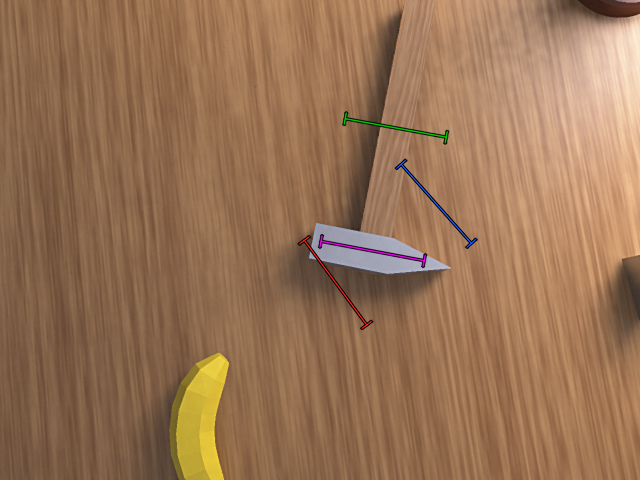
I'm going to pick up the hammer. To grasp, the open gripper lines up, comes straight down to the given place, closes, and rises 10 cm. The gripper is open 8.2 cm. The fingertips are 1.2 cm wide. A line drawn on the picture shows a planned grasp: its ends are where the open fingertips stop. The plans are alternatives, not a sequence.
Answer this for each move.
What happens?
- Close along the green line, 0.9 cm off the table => It swings in the fingers, since they grip too far from its center of mass.
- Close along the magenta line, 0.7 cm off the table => A finger hits the hammer on the way in.
